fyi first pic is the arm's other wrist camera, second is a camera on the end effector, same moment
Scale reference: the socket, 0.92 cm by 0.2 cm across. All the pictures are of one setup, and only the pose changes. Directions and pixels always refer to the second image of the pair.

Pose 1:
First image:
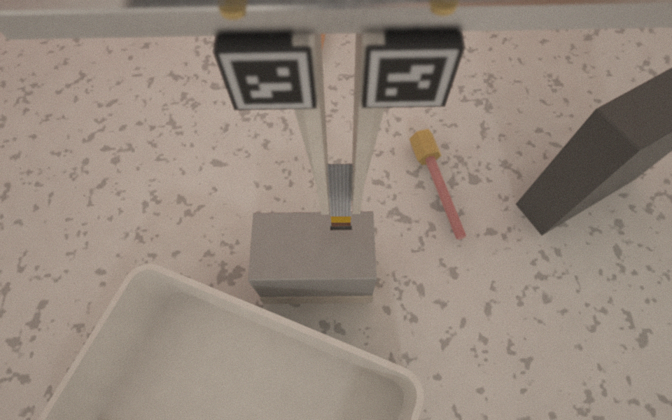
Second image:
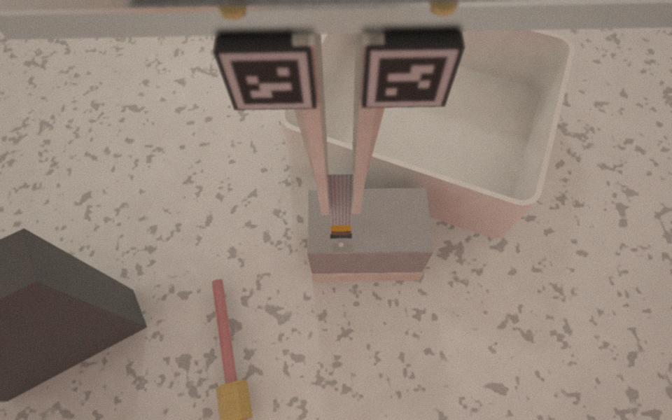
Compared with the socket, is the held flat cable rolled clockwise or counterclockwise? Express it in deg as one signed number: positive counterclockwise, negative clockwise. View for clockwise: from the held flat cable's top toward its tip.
0
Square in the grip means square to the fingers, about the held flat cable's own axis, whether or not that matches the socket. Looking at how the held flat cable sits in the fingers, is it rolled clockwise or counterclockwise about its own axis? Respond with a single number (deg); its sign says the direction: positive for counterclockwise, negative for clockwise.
0
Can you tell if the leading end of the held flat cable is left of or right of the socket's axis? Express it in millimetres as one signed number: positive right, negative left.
0
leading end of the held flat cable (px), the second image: [341, 233]
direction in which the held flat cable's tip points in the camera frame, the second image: [0.02, 0.42, 0.91]
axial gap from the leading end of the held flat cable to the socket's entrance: 3 mm

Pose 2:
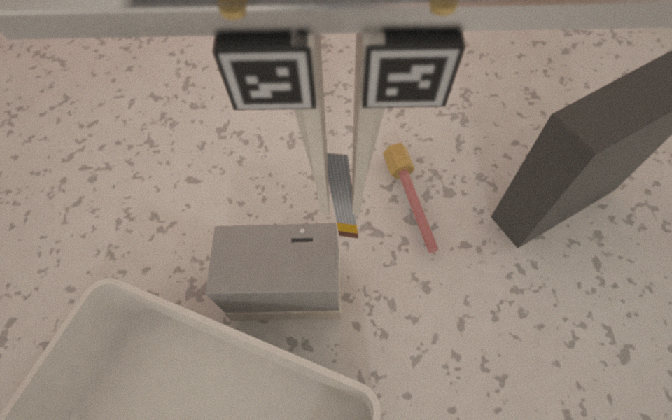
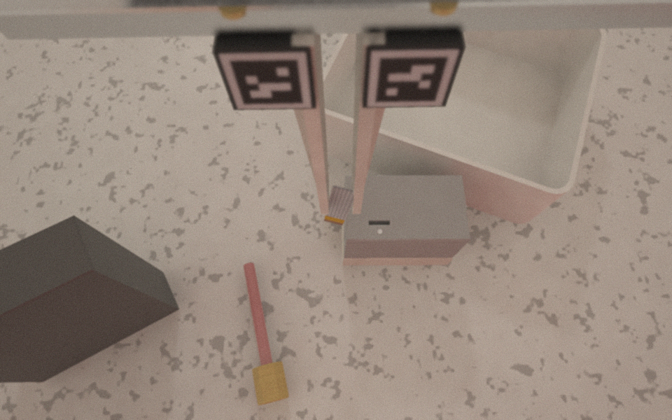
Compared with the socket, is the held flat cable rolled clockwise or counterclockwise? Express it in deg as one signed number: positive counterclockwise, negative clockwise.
-14
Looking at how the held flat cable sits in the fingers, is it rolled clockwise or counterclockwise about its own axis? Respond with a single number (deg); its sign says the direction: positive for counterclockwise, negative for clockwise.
-14
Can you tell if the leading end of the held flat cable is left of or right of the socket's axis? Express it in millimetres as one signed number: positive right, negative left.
-20
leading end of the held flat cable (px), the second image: [333, 222]
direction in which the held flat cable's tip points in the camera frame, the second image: [-0.08, 0.23, 0.97]
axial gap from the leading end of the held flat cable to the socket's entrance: 2 mm

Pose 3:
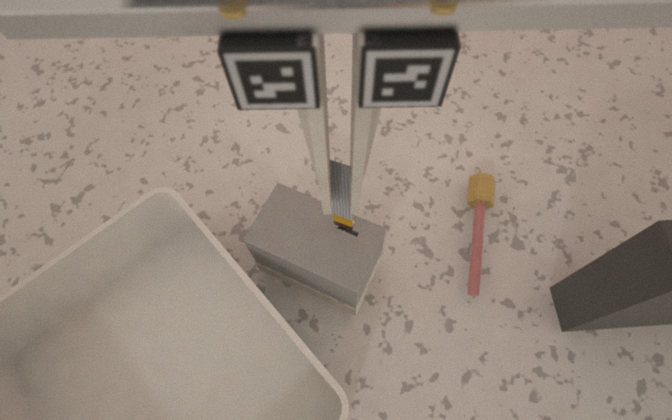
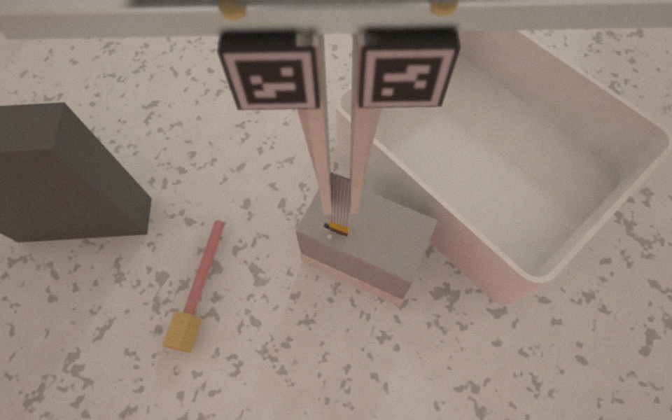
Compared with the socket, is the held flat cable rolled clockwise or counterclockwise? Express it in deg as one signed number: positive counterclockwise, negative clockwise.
+3
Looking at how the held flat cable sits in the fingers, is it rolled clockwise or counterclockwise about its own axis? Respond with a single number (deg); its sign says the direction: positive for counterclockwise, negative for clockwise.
-23
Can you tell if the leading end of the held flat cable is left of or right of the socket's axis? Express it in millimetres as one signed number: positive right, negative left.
+2
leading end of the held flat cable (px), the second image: [338, 232]
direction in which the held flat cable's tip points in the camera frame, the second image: [-0.02, 0.39, 0.92]
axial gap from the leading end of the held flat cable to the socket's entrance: 0 mm

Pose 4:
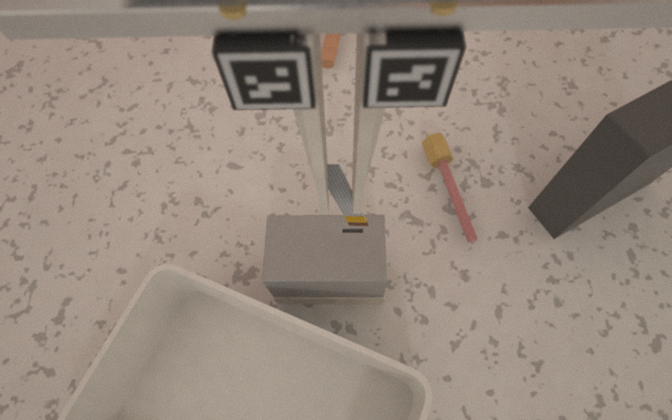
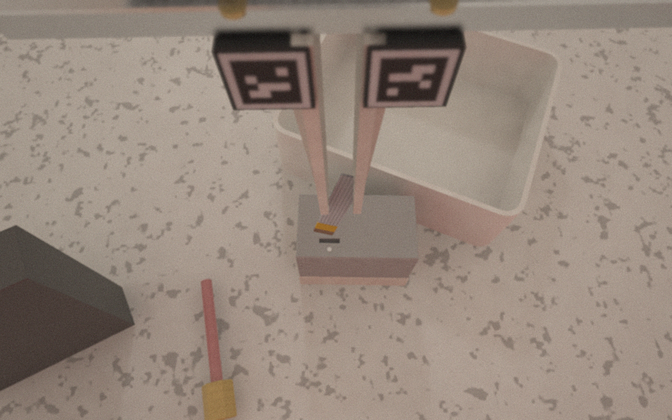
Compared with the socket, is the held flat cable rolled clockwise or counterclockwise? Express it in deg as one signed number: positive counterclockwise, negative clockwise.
-7
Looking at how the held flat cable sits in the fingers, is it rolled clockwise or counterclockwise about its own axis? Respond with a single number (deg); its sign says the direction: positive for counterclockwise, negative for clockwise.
-8
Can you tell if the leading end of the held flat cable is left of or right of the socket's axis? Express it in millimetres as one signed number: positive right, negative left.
-3
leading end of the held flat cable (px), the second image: [323, 232]
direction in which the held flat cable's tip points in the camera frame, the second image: [-0.22, 0.40, 0.89]
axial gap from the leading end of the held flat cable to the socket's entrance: 8 mm
